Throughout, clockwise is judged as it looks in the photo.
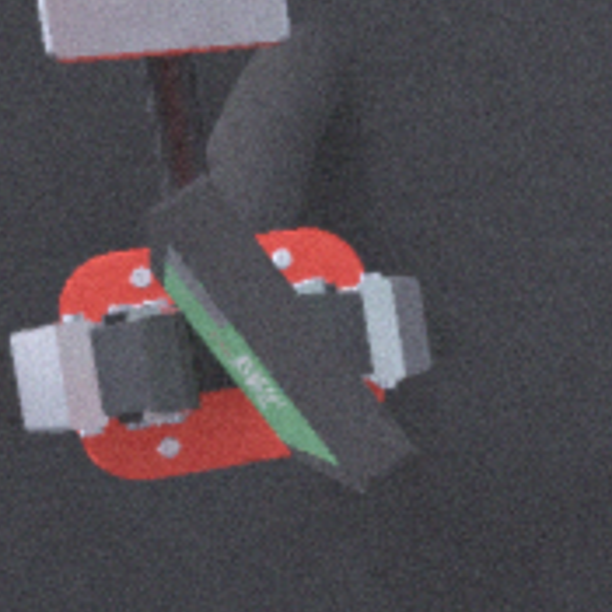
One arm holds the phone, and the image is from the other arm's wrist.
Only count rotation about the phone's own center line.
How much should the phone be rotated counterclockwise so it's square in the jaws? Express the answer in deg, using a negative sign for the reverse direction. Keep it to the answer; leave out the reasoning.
-27.4
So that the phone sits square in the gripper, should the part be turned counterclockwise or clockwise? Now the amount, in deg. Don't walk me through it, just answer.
Clockwise, 27.4°
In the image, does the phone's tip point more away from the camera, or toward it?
Toward
